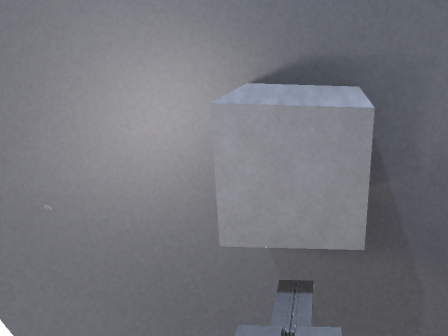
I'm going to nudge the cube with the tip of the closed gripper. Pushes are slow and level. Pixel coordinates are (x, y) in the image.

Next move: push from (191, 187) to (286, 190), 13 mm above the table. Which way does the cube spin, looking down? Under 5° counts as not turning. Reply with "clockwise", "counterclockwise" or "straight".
counterclockwise
